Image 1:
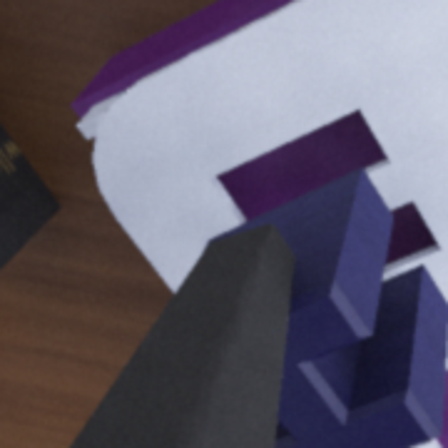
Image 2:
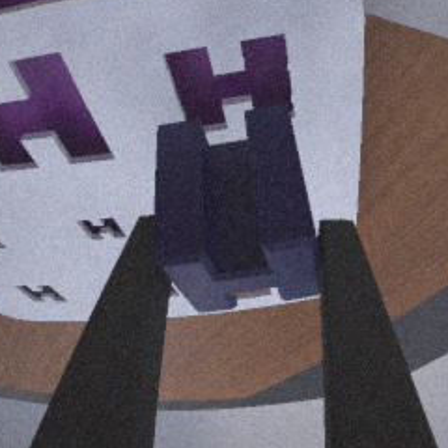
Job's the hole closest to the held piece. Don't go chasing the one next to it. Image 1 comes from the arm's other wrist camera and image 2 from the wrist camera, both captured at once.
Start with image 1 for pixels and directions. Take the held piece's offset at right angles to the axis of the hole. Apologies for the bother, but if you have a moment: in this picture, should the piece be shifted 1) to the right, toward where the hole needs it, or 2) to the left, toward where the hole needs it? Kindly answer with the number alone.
2
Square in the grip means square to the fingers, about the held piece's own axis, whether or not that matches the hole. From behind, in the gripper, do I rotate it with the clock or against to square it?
with
